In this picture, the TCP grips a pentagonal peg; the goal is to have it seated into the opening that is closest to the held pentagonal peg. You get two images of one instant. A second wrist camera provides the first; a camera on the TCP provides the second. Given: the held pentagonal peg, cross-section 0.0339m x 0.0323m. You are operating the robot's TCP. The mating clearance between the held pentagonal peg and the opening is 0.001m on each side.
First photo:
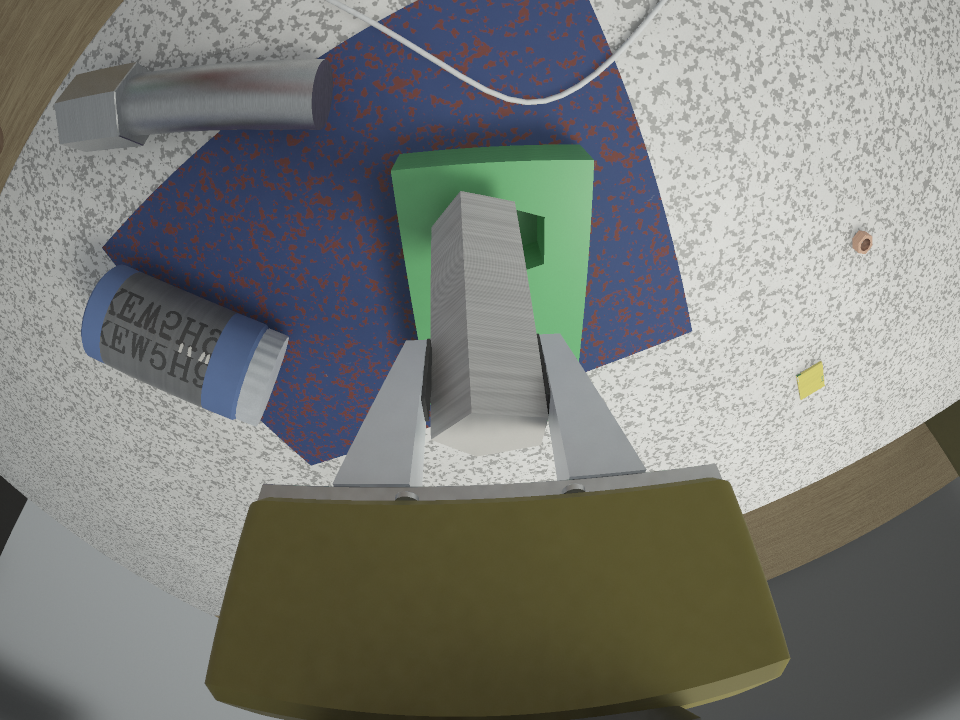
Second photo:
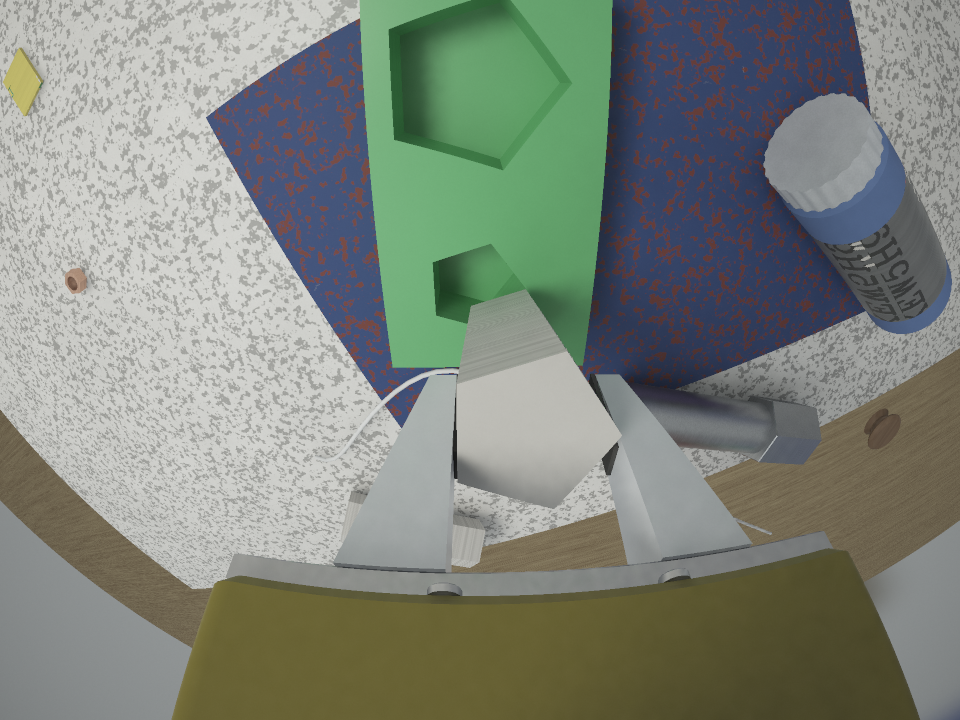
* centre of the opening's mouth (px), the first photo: [508, 242]
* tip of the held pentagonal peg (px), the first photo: [477, 224]
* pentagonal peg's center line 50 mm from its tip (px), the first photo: [485, 329]
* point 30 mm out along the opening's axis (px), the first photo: [514, 278]
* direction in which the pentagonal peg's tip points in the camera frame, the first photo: [-0.05, -0.85, 0.53]
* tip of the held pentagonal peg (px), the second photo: [509, 334]
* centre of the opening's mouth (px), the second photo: [475, 289]
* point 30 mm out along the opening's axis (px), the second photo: [475, 330]
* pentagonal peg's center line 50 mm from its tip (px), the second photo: [519, 376]
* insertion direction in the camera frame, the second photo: [0.00, -0.56, 0.83]
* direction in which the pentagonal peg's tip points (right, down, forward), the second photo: [0.02, -0.26, 0.96]
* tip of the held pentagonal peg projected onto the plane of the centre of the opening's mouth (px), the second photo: [508, 320]
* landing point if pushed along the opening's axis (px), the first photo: [476, 214]
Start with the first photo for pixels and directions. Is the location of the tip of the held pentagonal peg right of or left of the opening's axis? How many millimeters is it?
left, 11.7 mm
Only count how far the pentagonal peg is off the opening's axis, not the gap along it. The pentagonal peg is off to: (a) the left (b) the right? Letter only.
a
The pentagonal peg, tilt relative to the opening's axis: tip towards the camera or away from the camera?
towards
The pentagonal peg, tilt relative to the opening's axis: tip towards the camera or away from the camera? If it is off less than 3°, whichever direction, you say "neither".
towards
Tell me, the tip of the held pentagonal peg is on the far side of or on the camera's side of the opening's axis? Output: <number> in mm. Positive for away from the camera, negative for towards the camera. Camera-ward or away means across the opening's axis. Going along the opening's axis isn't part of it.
-14.6
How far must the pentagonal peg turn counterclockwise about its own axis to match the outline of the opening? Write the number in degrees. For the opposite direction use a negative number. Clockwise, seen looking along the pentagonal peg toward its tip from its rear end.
1
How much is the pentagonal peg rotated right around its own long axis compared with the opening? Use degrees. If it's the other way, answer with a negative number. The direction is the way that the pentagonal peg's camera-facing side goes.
1
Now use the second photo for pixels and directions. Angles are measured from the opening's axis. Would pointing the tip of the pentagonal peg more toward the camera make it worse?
No
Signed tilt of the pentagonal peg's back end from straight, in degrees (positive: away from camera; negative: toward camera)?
-19°
